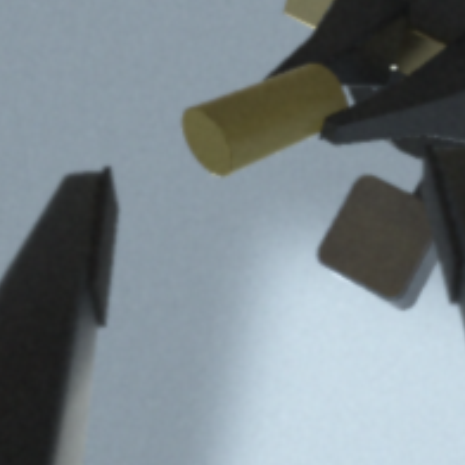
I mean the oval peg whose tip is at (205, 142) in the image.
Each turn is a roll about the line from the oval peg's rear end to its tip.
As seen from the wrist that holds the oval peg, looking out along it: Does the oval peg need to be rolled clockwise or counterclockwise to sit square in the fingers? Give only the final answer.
Clockwise
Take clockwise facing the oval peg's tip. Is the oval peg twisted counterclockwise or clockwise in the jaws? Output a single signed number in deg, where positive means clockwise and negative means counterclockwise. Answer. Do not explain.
+30
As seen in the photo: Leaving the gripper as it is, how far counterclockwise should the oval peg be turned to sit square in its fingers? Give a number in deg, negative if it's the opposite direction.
+30
